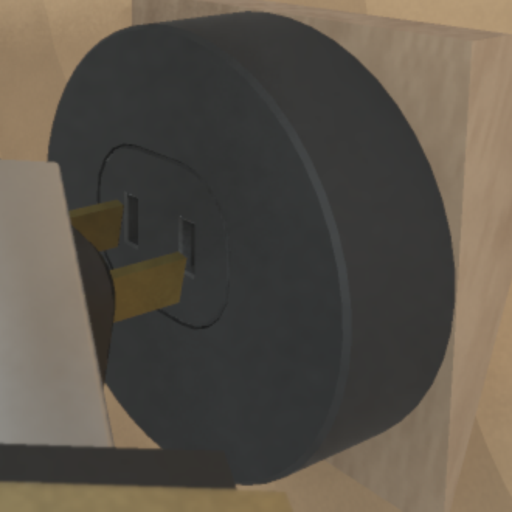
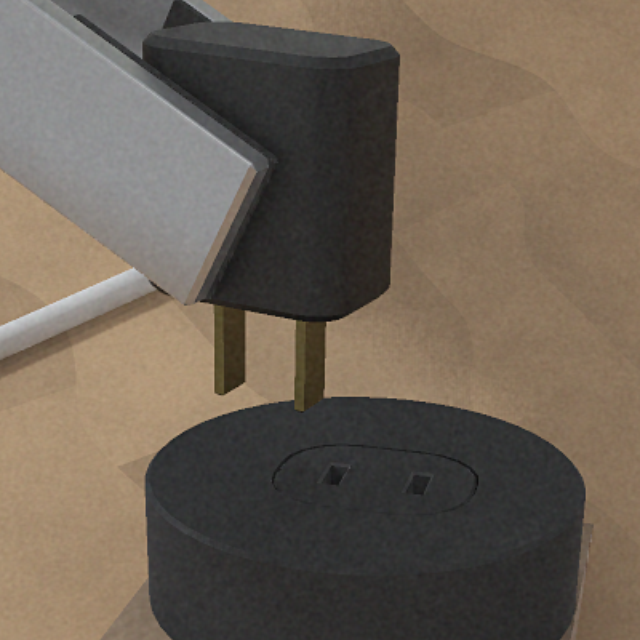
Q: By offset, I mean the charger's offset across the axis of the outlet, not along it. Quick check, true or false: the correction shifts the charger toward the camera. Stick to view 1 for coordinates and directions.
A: False

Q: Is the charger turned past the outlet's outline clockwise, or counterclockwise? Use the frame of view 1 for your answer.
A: clockwise

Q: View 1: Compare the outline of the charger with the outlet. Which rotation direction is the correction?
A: Counterclockwise

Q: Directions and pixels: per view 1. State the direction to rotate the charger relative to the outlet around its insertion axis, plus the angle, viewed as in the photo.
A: counterclockwise, 13°
